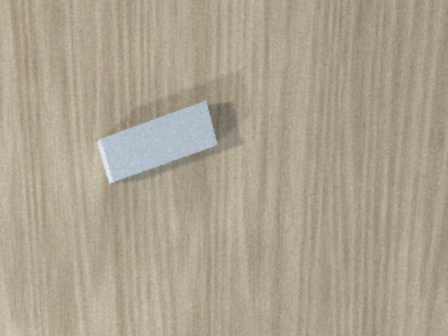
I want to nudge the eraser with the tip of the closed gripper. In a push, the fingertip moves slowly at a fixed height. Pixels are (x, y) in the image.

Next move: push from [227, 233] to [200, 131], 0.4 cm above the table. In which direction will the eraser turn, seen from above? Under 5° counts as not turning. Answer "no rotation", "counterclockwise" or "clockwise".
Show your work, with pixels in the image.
In the image, it goes mostly up.
The center of mass is at [156, 143].
The push's line passes right of the center of mass.
Pushing up, right of the center of mass, turns it counterclockwise.
Answer: counterclockwise
